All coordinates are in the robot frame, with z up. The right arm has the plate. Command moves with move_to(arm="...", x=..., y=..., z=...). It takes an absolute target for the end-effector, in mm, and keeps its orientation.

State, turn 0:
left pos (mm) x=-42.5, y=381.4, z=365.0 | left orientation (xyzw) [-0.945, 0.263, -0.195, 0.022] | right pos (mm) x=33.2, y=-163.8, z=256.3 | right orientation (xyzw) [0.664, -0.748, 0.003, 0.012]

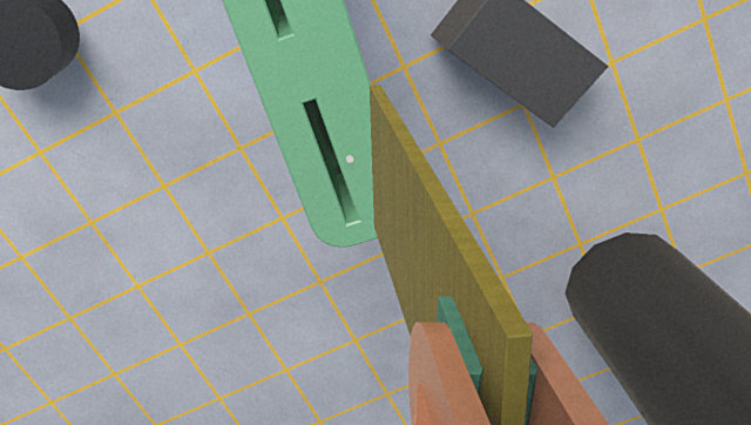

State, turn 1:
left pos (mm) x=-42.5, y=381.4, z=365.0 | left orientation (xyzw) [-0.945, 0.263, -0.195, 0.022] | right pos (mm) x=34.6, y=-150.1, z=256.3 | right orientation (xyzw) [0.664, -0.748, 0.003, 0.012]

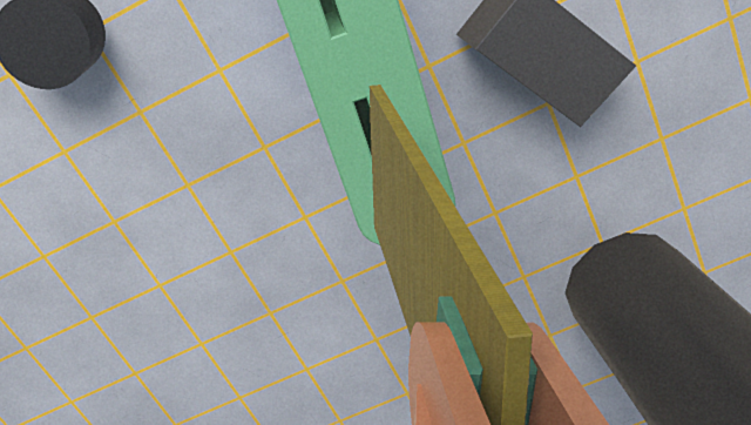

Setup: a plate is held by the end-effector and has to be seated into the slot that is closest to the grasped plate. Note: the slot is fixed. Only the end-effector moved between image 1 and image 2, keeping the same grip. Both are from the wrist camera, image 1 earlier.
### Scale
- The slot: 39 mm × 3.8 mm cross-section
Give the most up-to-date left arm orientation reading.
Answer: [-0.945, 0.263, -0.195, 0.022]
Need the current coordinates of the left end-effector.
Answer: x=-42.5, y=381.4, z=365.0
